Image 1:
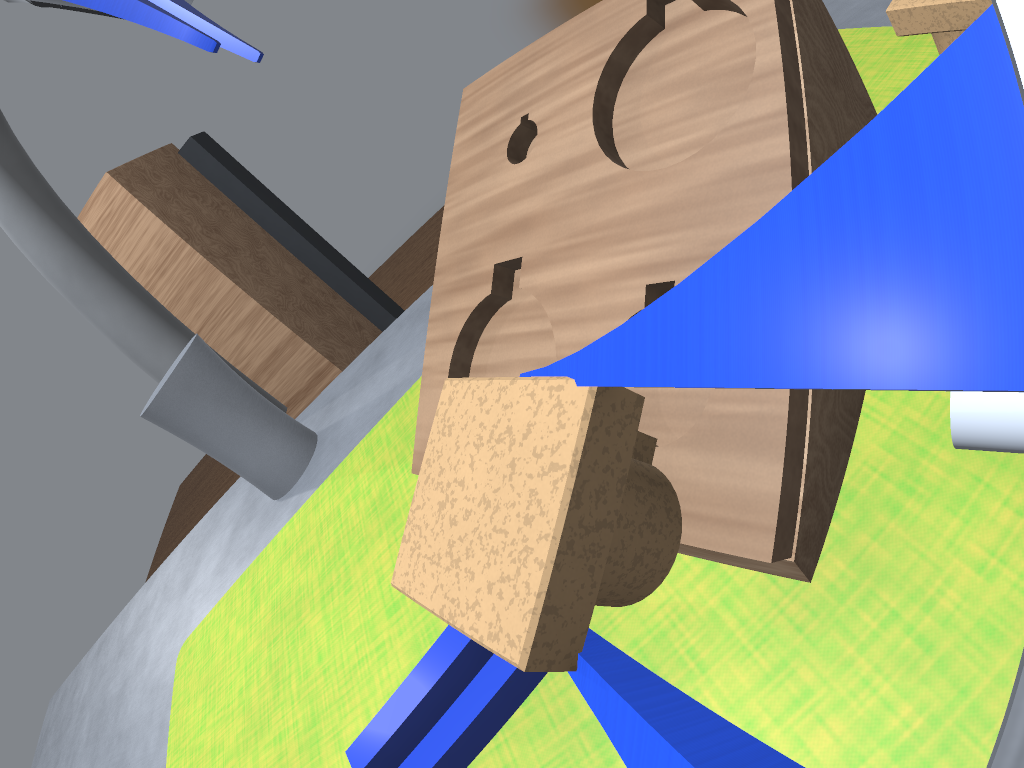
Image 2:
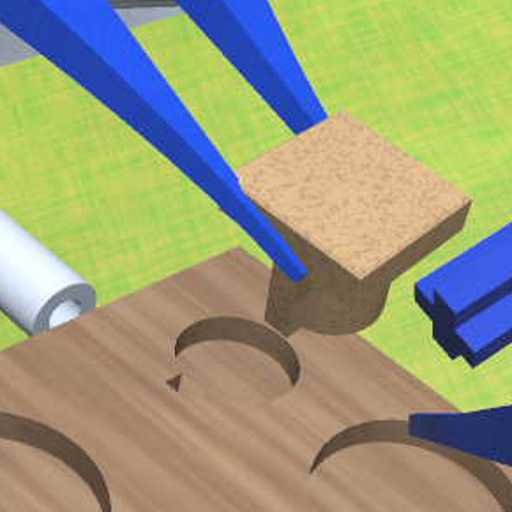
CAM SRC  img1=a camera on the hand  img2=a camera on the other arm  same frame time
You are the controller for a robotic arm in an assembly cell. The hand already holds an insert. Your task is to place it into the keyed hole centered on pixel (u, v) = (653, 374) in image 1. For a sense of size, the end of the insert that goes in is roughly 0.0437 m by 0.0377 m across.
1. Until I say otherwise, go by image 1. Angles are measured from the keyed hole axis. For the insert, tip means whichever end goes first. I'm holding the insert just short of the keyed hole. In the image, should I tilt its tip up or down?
Up

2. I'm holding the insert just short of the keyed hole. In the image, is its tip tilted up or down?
Down

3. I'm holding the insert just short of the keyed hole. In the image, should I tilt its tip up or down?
Up

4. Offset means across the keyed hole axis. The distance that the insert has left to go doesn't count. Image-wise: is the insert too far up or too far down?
Too far down

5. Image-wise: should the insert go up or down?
Up

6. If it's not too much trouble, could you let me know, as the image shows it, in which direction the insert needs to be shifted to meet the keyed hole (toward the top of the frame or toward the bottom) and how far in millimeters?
Toward the top of the frame, 41.2 mm
